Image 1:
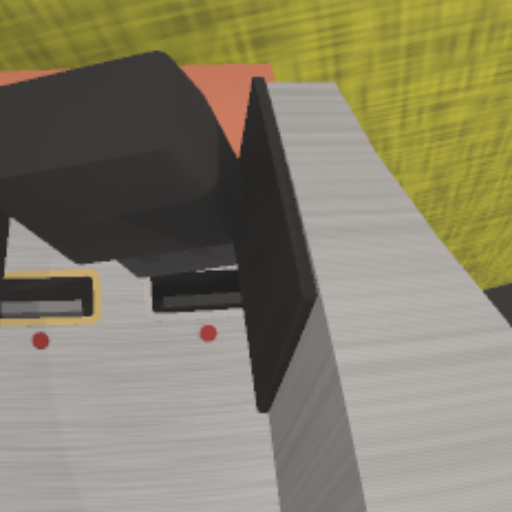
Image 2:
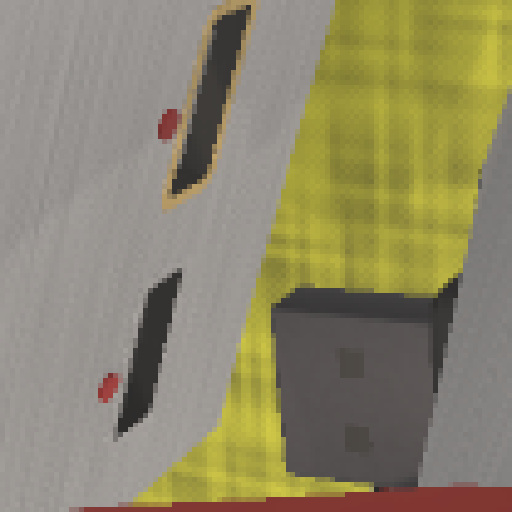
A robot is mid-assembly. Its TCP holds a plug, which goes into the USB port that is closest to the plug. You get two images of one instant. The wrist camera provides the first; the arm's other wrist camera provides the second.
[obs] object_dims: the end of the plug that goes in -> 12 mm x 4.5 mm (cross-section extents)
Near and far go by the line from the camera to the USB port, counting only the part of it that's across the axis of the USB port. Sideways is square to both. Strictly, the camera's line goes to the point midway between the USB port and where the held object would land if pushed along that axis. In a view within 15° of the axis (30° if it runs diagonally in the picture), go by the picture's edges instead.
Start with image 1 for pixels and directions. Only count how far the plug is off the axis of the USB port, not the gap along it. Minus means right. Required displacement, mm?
-3.0 mm
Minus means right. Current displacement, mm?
3.0 mm
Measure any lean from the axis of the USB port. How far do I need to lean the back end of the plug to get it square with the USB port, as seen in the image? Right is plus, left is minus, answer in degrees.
20°
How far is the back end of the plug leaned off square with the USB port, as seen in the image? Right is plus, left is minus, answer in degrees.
-20°
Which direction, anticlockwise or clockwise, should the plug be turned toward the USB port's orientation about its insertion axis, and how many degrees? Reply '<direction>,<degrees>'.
anticlockwise,2
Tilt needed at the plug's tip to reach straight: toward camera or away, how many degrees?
Toward, 9°
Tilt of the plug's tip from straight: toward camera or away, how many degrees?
Away, 9°
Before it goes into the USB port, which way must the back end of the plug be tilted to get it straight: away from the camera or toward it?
The back end must be tilted 9° away from the camera.
